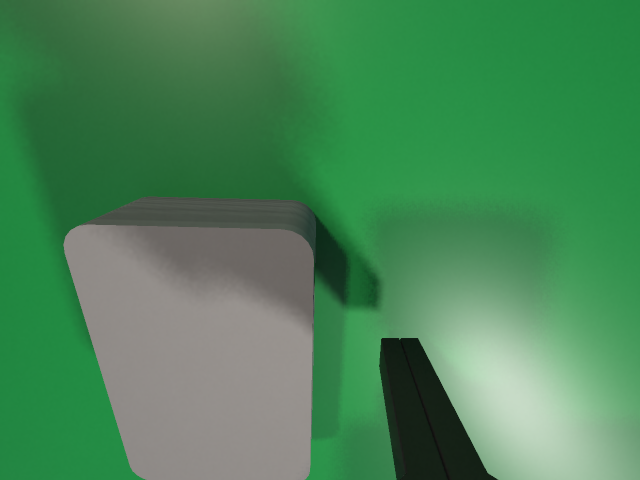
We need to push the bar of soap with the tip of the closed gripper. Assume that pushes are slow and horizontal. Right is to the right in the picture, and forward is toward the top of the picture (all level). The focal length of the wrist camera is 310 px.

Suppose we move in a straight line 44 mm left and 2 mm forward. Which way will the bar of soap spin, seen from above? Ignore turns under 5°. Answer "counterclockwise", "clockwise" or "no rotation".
no rotation
